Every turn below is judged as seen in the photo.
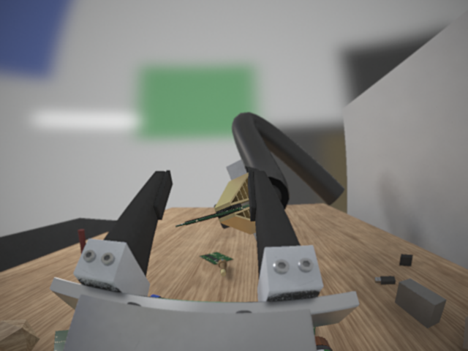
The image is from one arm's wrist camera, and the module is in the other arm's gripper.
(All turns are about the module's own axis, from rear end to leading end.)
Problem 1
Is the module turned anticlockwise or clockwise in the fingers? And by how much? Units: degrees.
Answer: clockwise, 6°
